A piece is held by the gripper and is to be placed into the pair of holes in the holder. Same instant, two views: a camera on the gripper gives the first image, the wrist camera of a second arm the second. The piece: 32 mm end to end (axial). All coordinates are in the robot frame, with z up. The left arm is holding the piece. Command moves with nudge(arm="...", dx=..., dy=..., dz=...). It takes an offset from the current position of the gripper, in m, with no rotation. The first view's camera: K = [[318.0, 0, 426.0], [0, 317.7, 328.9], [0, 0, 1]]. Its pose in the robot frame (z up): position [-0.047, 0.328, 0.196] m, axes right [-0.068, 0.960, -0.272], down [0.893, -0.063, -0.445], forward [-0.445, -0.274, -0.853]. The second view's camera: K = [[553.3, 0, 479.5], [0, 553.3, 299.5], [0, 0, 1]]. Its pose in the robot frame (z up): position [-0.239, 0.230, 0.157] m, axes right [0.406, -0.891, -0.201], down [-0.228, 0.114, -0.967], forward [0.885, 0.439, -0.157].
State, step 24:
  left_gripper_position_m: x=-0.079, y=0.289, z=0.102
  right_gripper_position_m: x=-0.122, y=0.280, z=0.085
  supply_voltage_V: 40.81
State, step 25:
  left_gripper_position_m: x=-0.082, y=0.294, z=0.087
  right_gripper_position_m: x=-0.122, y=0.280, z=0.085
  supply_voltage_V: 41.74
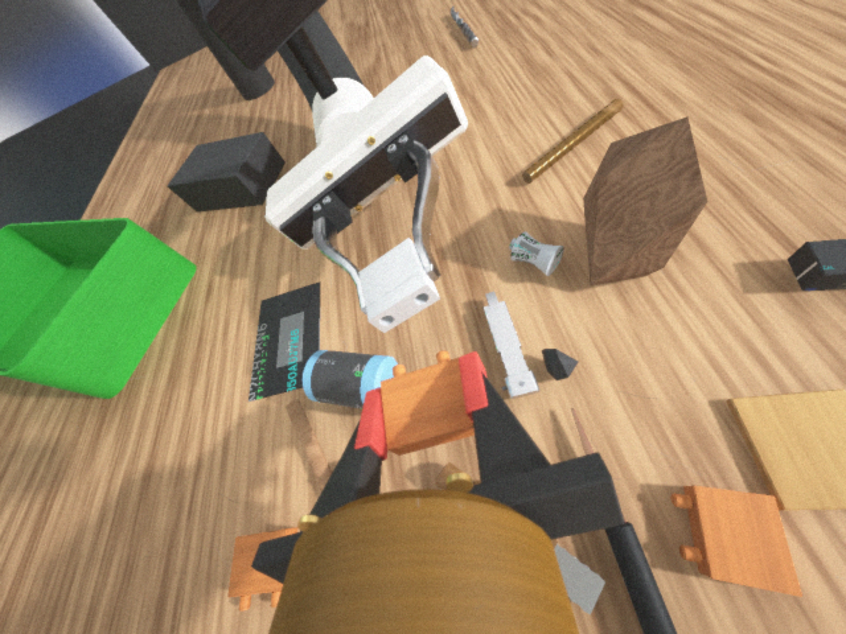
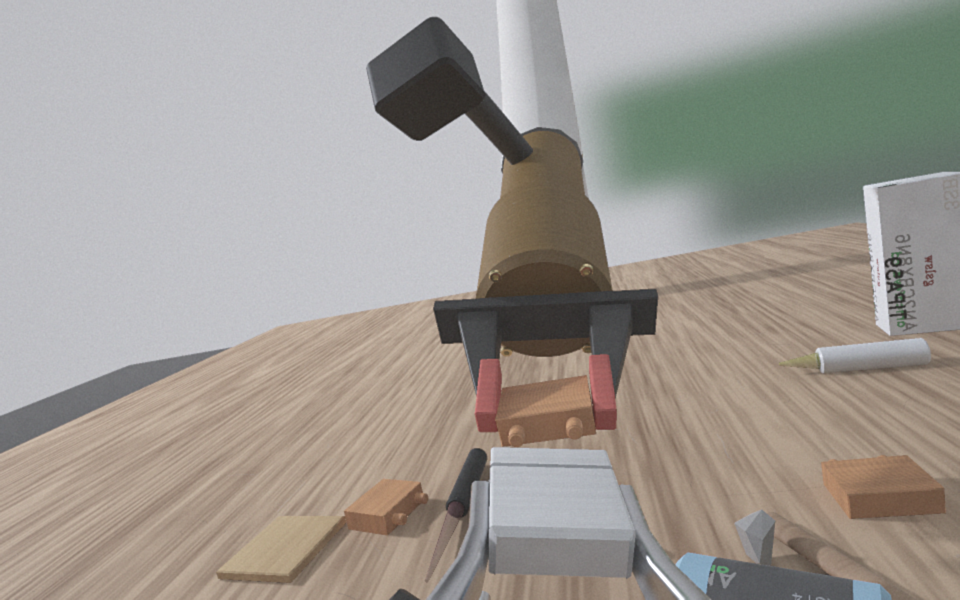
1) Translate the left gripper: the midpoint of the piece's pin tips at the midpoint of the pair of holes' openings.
nudge(arm="left", dx=-0.022, dy=-0.008, dz=0.002)
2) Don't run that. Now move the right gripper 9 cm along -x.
nudge(arm="right", dx=-0.090, dy=0.000, dz=0.000)
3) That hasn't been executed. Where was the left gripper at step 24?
x=-0.079, y=0.289, z=0.102
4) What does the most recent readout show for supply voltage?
41.74 V
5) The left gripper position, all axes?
x=-0.082, y=0.294, z=0.087
